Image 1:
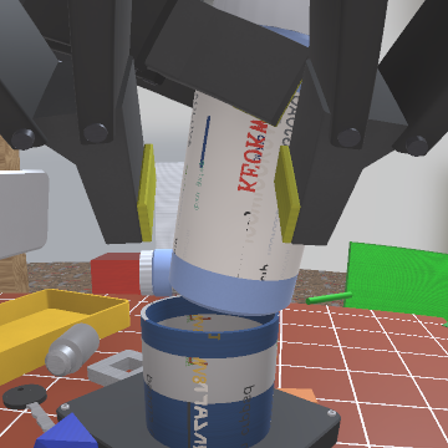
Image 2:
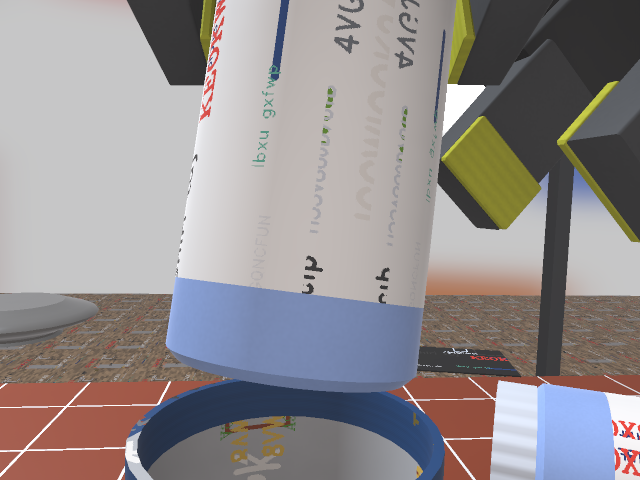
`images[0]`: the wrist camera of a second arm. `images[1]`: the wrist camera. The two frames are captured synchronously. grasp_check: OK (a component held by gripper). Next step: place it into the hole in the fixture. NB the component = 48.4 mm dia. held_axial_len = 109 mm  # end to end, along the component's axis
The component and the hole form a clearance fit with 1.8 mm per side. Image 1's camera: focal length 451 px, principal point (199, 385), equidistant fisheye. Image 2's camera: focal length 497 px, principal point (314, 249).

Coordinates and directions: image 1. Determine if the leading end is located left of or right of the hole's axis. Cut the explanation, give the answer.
Right
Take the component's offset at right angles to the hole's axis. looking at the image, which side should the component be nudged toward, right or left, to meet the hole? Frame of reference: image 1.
left
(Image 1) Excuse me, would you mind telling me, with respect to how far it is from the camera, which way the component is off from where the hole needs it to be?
Too near the camera
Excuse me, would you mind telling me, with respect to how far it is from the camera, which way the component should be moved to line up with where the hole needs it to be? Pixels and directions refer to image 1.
Farther from the camera
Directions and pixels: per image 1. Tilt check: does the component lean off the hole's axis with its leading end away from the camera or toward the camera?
Away
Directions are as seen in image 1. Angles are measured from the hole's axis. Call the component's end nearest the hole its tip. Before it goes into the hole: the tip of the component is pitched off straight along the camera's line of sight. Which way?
Away from the lens
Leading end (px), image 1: (229, 290)
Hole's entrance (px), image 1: (210, 310)
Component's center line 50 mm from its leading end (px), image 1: (253, 164)
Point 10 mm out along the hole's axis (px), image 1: (210, 286)
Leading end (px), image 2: (290, 365)
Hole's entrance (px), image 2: (287, 427)
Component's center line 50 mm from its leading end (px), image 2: (322, 120)
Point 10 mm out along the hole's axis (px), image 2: (288, 374)
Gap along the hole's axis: 8.9 mm
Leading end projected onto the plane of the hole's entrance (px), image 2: (290, 409)
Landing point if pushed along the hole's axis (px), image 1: (229, 312)
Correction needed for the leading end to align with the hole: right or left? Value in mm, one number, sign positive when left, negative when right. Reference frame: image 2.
0.4
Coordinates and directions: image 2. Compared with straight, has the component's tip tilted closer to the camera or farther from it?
Closer to the camera.
